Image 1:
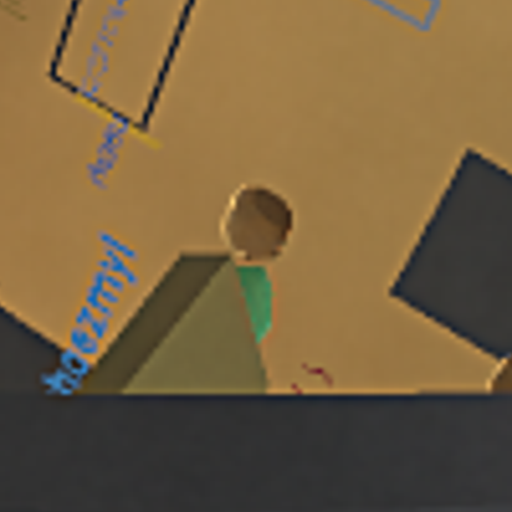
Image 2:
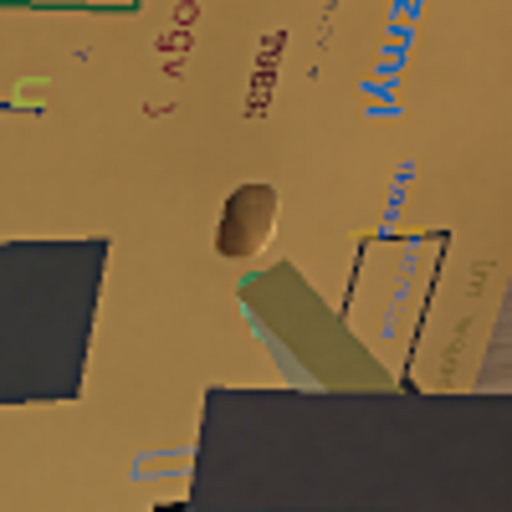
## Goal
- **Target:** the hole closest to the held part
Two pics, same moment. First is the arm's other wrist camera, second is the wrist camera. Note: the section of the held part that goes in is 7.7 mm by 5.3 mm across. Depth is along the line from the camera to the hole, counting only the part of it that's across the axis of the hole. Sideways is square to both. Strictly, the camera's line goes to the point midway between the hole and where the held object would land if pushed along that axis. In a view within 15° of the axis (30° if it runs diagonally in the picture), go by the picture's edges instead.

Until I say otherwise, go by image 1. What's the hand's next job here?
Twist the held part 37.2° clockwise, as seen from its back end. Move the held part 4.1 mm left and 2.7 mm away from the camera. Then guide it straight in.
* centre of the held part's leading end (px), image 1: [258, 282]
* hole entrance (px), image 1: [256, 224]
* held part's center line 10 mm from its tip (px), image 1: [214, 336]
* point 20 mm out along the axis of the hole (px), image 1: [168, 320]
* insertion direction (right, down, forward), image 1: [0.58, -0.36, 0.73]
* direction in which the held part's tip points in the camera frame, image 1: [0.56, -0.39, 0.73]
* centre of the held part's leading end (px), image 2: [252, 287]
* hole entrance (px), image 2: [249, 221]
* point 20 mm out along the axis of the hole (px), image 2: [346, 322]
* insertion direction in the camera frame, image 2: [-0.49, -0.39, 0.78]
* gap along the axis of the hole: 10.1 mm
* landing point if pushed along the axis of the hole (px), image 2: [207, 237]
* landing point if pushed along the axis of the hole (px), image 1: [298, 235]
